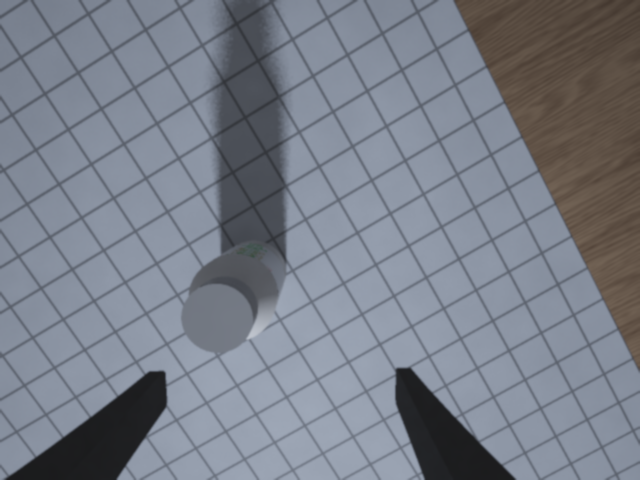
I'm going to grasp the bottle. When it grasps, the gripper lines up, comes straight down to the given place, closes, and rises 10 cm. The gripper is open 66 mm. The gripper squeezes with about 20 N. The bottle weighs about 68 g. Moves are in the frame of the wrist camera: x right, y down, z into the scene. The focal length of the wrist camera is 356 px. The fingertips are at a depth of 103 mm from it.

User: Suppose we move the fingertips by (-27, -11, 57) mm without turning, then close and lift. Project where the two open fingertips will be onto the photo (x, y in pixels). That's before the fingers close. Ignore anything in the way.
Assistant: (161, 309) and (308, 307)

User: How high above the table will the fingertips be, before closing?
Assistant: 65 mm

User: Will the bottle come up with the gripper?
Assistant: Yes.
